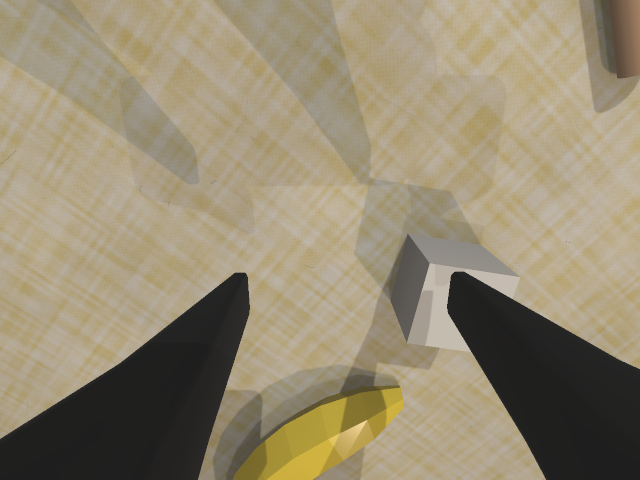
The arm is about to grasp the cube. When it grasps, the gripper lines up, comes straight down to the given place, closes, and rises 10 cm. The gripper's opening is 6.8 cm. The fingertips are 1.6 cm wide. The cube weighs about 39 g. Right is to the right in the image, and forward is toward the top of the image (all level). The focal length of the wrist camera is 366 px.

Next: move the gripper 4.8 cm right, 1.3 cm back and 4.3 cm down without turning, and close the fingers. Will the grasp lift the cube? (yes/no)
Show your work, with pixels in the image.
Open fingertips: (372, 274) and (518, 274)
Their height above the table: 0.5 cm
Way in: clear.
The fingers overlap it by 3.0 cm from their tips.
Width at the pads: 3.6 cm
Once gripped, the pads press on it about 5° from head-on.
Weight: about 39 g
Center of mass: (446, 290), 0.2 cm horizontally from the middle of where it's gripped
The pads can hold that.
Answer: yes
